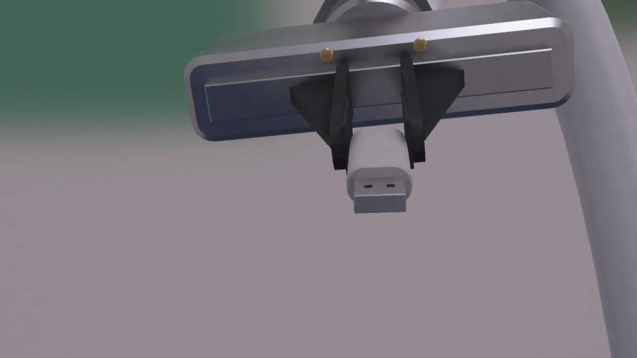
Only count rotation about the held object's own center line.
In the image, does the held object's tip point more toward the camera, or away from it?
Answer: toward
